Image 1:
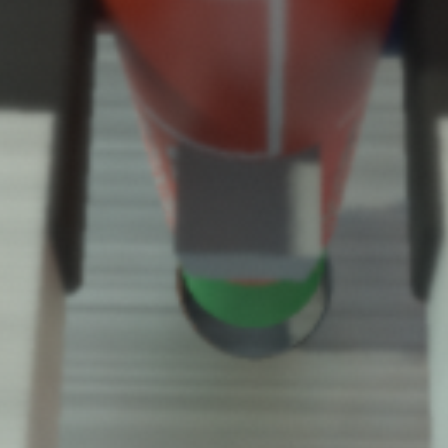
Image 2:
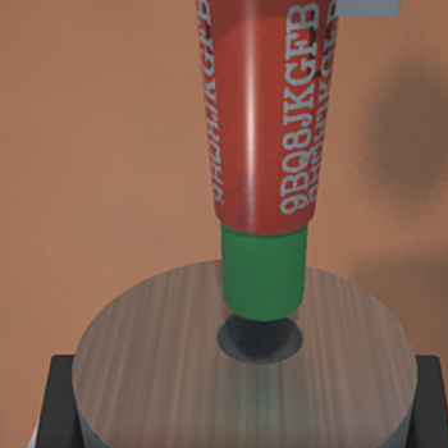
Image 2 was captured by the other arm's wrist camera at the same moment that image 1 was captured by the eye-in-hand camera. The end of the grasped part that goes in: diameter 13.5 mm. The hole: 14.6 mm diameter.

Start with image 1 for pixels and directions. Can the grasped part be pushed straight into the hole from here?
Yes. It's lined up and straight, so push it straight in.
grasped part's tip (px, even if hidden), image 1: (252, 255)
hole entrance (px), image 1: (254, 278)
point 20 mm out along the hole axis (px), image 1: (253, 208)
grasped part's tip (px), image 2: (263, 296)
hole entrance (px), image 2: (260, 334)
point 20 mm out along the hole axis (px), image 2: (261, 235)
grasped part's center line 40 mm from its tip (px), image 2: (267, 55)
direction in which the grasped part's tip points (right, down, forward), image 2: [-0.01, 0.82, 0.58]
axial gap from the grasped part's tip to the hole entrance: 8.2 mm
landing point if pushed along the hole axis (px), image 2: (262, 335)
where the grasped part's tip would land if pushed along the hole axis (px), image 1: (253, 282)
